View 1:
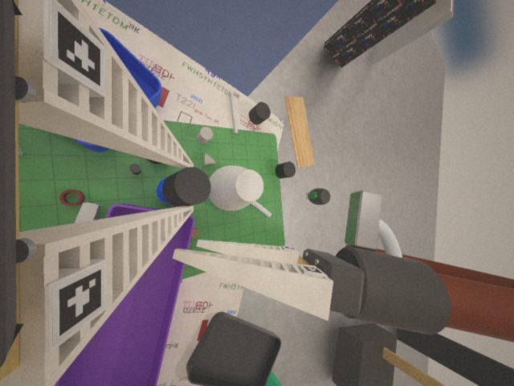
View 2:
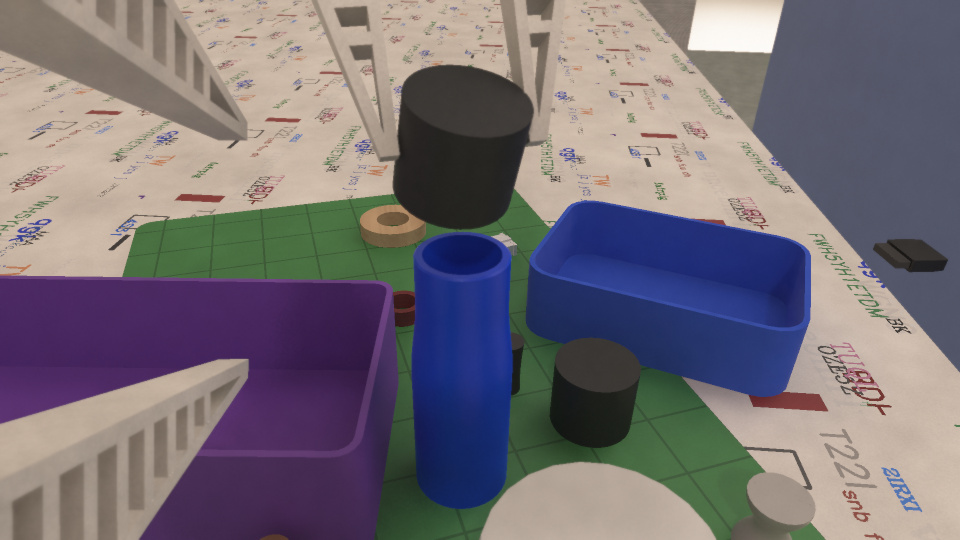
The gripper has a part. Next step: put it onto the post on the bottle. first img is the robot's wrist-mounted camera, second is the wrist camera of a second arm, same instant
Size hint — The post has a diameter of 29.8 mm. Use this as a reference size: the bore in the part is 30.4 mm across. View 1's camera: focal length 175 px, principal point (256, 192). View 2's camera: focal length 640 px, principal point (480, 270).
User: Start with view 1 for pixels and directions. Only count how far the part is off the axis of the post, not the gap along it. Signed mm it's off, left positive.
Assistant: -1 mm
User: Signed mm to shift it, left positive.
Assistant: 1 mm
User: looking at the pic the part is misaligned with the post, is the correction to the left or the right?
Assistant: to the left
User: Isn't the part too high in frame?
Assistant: No
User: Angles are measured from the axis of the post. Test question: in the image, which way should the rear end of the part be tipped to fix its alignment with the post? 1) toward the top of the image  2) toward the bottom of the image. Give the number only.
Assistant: 2
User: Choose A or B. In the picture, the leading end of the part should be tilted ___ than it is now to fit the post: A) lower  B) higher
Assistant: B
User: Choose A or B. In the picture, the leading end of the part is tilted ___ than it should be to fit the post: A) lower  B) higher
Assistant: A
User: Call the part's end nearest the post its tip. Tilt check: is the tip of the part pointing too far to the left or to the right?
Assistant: left
